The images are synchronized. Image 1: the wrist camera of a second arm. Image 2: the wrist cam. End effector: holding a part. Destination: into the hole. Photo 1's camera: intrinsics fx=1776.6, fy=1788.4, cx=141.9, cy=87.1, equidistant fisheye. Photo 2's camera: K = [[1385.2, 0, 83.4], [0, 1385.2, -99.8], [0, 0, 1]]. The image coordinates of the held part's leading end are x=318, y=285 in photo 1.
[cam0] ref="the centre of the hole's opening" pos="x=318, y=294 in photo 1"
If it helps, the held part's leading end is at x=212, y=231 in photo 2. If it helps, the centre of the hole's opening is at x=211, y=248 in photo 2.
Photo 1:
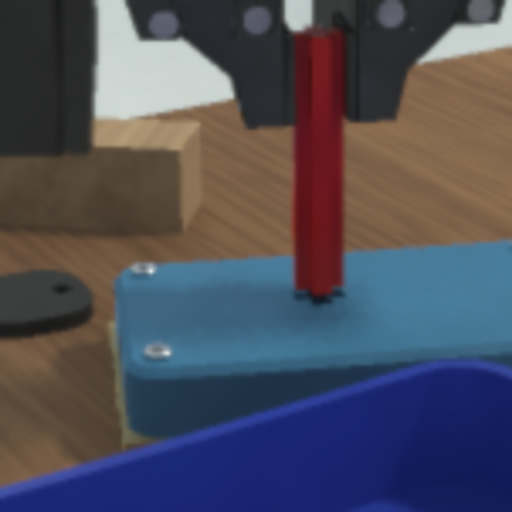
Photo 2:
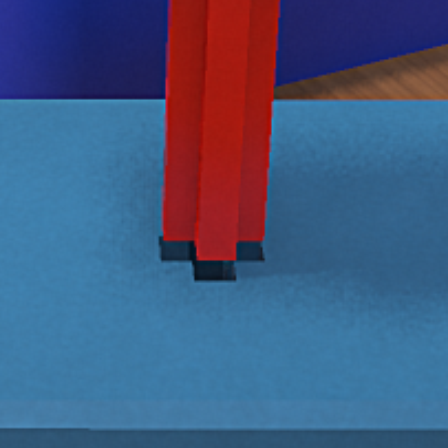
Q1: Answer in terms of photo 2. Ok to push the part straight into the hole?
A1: Yes. It's lined up and straight, so guide it straight in.
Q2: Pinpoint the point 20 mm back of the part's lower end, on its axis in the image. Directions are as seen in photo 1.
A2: x=317, y=176
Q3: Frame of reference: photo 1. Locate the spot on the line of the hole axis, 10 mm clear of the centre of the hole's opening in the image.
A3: x=318, y=240
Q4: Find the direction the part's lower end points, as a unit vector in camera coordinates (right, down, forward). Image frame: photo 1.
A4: [0.04, 0.96, 0.29]
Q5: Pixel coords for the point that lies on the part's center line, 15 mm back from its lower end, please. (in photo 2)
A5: x=219, y=80
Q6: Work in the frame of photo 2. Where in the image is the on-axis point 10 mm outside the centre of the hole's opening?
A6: x=215, y=150
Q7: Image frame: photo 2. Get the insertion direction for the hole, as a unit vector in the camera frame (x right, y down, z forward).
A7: [0.00, 0.92, 0.39]
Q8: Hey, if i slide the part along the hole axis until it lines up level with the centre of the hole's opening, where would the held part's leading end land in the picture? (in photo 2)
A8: x=211, y=248
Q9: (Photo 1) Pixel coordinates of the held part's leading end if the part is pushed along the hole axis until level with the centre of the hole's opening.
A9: x=318, y=294
